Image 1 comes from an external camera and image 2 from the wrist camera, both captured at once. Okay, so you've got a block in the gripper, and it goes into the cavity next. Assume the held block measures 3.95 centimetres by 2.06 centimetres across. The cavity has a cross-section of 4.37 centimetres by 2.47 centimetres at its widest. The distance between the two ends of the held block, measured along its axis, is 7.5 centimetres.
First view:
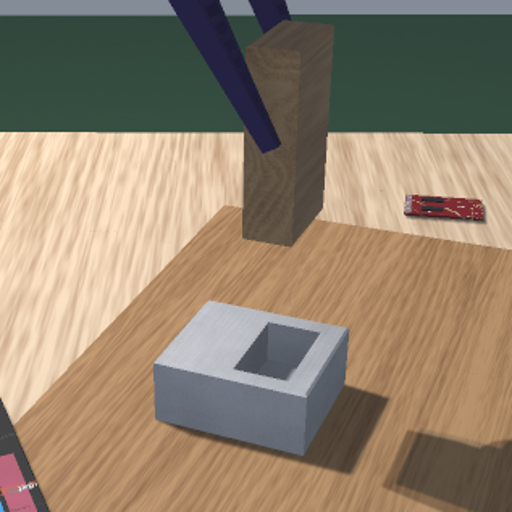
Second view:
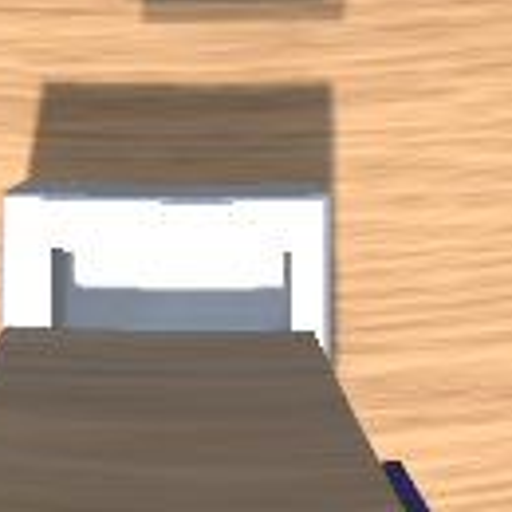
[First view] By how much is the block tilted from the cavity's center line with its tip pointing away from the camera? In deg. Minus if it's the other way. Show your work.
Tip at (283, 224)
50 mm back along its center line: (288, 103)
If it were straight, that would be at (288, 103)
The difference has a component of 0.1 px away from the camera
At about 0.85 px/mm, that's 0.1 / 0.85 = 0.1 mm
Its rear end leans asin(0.1 / 50) = 0° that way
Answer: 0
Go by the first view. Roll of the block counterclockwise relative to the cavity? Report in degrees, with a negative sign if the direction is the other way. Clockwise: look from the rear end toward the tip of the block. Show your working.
Across its tip, its midline runs from (261, 220) to (306, 227)
Matched to the cavity, that would run from (261, 220) to (306, 227)
So it's rolled about 0°
Answer: 0
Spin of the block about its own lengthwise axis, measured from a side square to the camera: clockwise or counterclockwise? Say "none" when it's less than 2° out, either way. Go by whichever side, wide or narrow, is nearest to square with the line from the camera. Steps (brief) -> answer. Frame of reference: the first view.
Across its tip, its midline runs from (261, 220) to (306, 227)
Square to the camera, that would run from (259, 223) to (307, 224)
So it's rolled about 18° clockwise
Answer: clockwise
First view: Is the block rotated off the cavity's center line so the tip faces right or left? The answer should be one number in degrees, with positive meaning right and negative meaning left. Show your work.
Tip at (283, 224)
50 mm back along its center line: (288, 103)
If it were straight, that would be at (288, 103)
The difference has a component of 0.5 px left
At about 2.65 px/mm, that's 0.5 / 2.65 = 0.2 mm
Its rear end leans asin(0.2 / 50) = 0° that way
Answer: 0
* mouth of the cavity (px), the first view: (277, 350)
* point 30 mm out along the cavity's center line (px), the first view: (280, 289)
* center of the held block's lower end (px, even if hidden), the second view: (159, 399)
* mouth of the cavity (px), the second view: (170, 314)
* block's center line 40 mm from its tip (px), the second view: (145, 505)
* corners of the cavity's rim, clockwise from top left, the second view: (51, 248), (290, 250), (290, 373), (51, 370)
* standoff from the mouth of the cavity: 60.0 mm
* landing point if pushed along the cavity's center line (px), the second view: (170, 313)
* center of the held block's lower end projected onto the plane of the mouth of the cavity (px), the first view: (278, 350)
